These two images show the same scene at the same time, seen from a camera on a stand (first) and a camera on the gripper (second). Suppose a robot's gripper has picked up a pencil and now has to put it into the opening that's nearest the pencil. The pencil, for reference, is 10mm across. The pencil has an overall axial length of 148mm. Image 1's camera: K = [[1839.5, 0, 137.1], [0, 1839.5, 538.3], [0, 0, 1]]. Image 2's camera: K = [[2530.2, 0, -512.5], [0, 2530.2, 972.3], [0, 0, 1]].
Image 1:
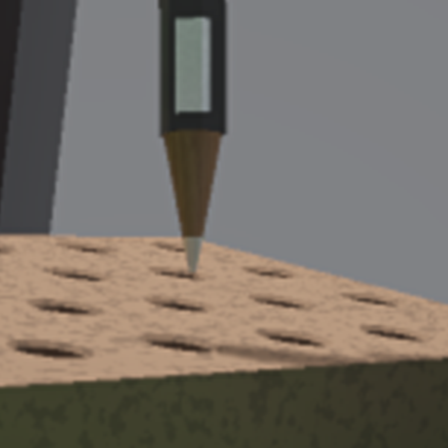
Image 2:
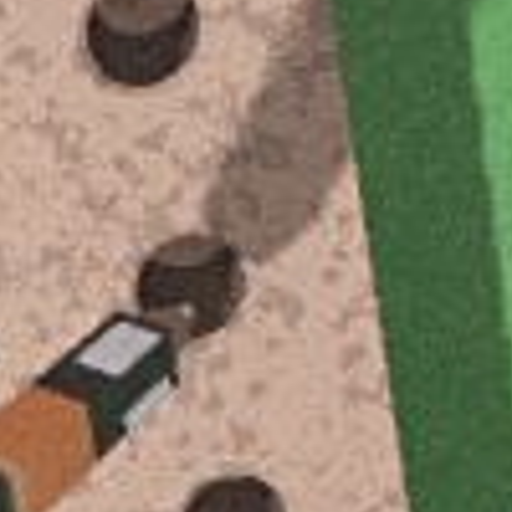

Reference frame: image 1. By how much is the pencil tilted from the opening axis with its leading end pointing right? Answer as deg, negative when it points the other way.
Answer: 8
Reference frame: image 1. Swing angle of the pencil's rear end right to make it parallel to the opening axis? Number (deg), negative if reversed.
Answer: 8
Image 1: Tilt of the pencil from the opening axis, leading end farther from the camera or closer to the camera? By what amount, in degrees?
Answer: Closer, 15 degrees
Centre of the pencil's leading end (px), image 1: (192, 272)
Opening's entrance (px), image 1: (180, 342)
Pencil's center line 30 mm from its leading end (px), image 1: (192, 65)
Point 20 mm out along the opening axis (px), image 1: (199, 206)
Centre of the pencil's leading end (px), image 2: (187, 310)
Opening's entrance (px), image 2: (190, 289)
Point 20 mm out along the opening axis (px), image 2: (195, 346)
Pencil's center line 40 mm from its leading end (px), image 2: (57, 427)
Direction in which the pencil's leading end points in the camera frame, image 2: [0.48, -0.44, 0.75]
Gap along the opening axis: 10.3 mm
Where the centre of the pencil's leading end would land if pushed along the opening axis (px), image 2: (185, 282)
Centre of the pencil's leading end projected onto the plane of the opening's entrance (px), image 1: (183, 342)
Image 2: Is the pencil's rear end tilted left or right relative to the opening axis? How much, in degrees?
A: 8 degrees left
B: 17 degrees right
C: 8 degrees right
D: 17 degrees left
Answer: D
